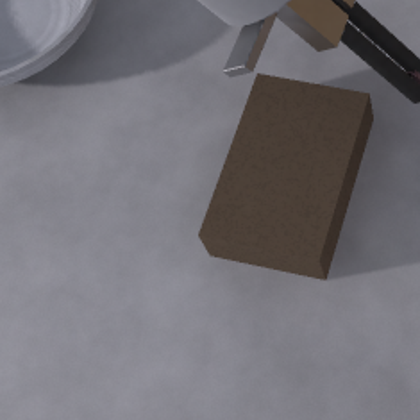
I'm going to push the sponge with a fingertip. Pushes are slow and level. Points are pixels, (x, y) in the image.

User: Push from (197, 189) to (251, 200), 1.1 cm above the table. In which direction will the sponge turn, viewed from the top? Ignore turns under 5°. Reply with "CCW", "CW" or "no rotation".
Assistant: CCW
